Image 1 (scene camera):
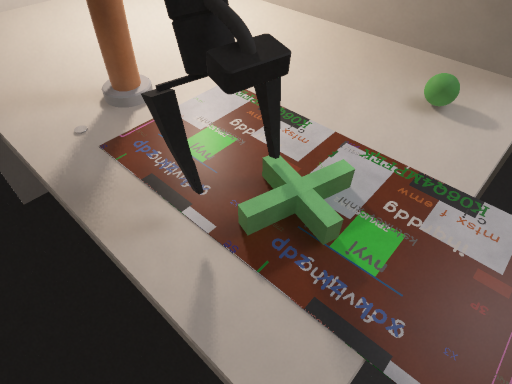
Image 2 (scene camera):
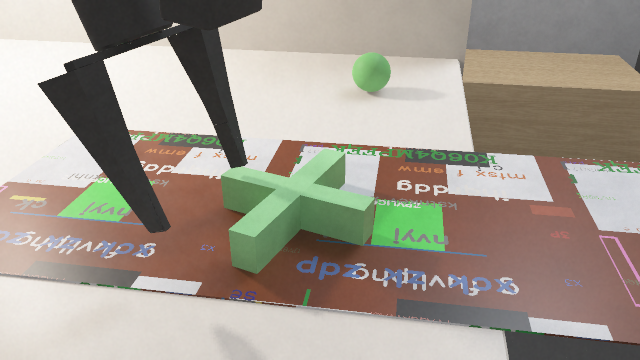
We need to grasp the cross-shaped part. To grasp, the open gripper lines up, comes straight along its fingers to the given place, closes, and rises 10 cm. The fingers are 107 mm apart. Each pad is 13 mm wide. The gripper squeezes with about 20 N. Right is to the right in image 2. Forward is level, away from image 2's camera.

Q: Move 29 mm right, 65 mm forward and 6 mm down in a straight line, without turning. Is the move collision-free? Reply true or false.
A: true
